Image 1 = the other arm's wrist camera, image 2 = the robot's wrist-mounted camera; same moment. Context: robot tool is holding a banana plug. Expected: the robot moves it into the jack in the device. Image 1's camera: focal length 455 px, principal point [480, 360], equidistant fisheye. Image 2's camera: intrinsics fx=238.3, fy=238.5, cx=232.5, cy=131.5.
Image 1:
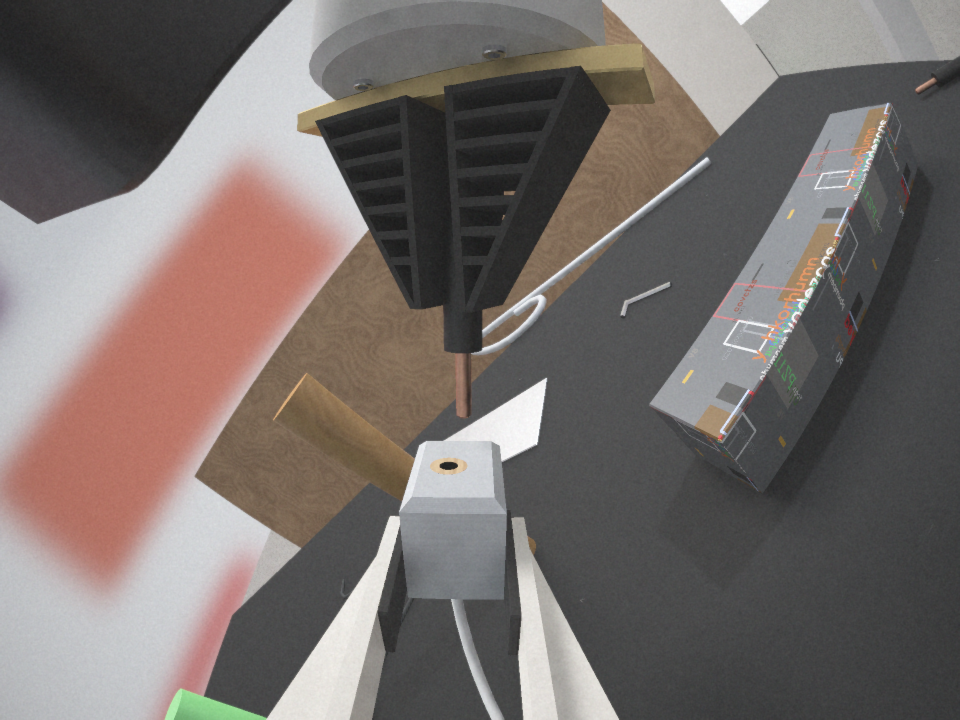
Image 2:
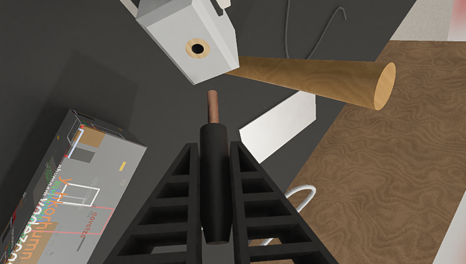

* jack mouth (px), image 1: [448, 465]
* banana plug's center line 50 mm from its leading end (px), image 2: [216, 223]
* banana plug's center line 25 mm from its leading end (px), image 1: [463, 321]
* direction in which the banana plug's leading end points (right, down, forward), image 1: [0.00, 0.97, 0.23]
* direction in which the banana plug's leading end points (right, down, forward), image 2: [-0.07, -0.85, 0.53]
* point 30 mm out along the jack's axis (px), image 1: [445, 339]
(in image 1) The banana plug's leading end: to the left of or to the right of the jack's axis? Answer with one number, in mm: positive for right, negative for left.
4.0
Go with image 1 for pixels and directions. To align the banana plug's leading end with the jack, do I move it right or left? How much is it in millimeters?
left, 4.0 mm
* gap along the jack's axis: 6.3 mm
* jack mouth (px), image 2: [197, 48]
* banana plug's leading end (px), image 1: [464, 416]
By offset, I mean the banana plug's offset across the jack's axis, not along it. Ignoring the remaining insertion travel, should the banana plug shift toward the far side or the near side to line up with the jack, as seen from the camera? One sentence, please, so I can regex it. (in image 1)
It should shift toward the near side.
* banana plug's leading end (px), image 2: [212, 92]
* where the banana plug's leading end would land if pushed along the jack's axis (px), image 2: [211, 80]
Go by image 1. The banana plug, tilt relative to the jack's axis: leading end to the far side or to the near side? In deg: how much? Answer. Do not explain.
0 degrees
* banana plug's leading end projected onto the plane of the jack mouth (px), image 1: [464, 438]
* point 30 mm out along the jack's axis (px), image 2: [197, 118]
